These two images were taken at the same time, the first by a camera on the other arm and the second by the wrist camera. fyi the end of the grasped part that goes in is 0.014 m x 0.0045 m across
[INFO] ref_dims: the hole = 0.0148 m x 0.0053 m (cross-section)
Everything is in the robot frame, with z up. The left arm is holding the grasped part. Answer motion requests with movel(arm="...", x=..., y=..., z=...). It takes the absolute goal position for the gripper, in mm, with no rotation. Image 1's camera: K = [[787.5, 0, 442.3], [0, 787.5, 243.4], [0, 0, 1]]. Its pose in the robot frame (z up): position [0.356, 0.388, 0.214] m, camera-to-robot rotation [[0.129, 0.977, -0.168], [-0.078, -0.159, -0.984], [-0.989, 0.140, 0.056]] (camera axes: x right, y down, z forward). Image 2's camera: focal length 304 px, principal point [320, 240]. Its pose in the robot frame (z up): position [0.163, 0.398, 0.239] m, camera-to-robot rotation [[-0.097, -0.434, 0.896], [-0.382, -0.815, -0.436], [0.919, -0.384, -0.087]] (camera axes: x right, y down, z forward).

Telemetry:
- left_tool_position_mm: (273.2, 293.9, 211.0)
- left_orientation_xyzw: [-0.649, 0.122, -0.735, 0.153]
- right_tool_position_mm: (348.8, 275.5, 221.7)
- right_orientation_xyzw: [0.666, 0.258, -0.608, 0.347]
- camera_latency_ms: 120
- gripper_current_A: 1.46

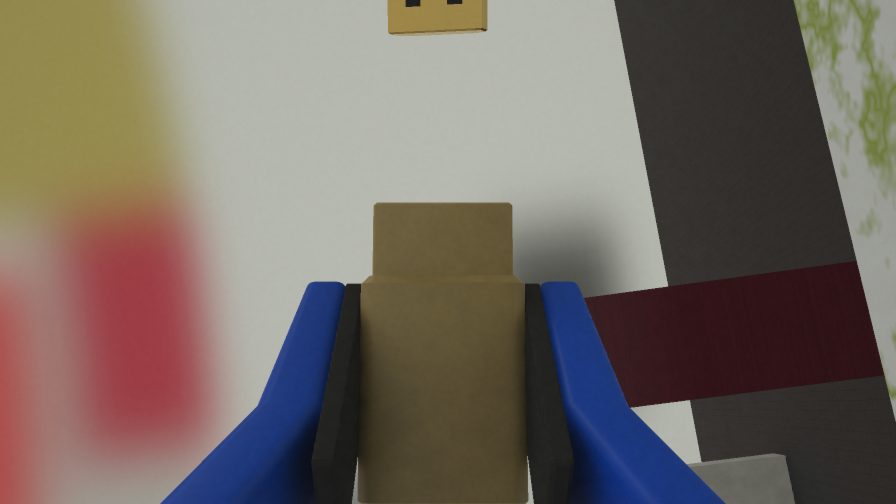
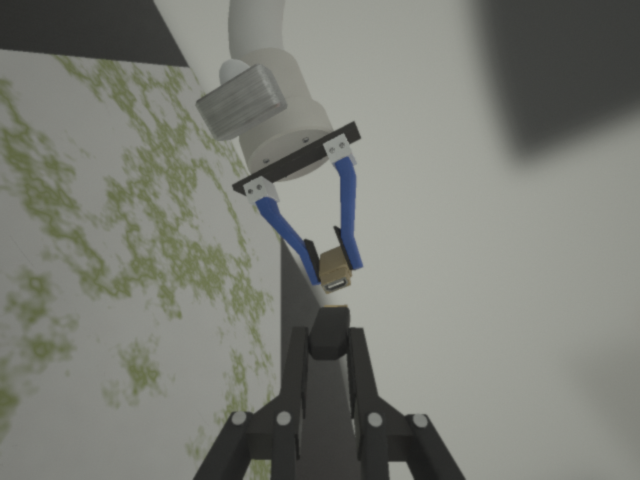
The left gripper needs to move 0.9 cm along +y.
movel(arm="left", x=273.2, y=302.9, z=211.0)
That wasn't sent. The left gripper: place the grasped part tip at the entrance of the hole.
movel(arm="left", x=298.1, y=291.9, z=213.9)
